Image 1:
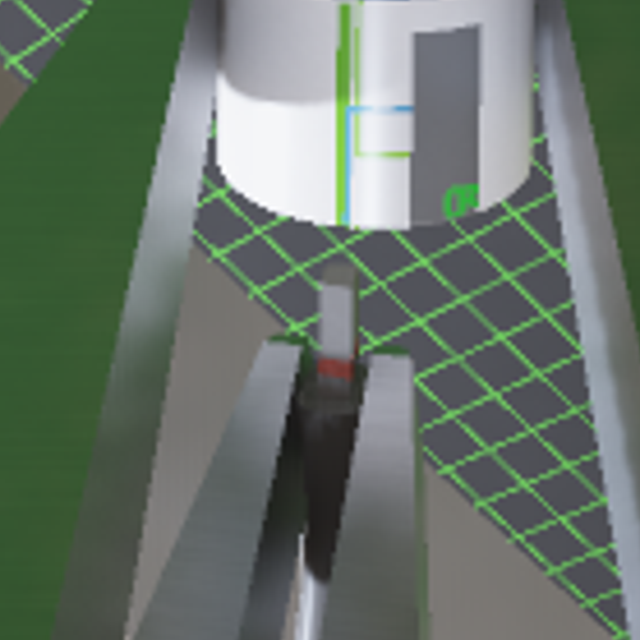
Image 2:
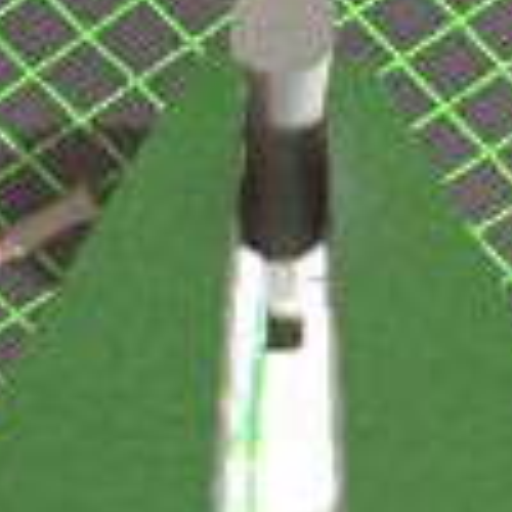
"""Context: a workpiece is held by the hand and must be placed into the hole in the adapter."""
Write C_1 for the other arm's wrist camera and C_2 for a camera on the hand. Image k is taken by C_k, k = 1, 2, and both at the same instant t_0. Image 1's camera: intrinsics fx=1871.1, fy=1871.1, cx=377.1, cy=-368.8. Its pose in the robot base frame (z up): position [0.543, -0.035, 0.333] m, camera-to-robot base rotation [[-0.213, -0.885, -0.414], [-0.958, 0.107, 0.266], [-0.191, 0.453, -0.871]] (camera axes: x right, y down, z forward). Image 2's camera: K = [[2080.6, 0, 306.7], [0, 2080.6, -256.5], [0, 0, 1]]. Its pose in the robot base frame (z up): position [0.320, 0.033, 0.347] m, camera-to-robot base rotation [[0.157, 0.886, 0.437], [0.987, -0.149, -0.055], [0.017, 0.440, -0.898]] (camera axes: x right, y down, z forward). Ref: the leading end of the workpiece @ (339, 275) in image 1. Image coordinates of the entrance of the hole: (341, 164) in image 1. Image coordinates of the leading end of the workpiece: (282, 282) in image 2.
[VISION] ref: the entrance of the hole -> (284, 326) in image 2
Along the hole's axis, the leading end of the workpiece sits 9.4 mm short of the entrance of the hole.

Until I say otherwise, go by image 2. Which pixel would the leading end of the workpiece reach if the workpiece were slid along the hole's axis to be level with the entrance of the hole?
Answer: (281, 341)

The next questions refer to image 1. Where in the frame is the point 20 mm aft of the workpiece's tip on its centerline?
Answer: (336, 492)

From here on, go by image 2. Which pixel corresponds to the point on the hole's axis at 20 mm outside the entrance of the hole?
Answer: (285, 193)

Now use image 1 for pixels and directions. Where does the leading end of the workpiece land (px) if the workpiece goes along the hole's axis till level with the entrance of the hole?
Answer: (340, 171)

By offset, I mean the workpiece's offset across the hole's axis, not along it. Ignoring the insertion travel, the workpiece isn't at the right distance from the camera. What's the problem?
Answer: It's too close to the camera.

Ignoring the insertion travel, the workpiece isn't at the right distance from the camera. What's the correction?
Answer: Move it farther from the camera.

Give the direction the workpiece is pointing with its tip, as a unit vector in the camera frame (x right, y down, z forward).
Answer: [0.01, -0.99, -0.13]

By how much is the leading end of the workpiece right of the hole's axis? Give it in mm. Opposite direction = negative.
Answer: -0.1
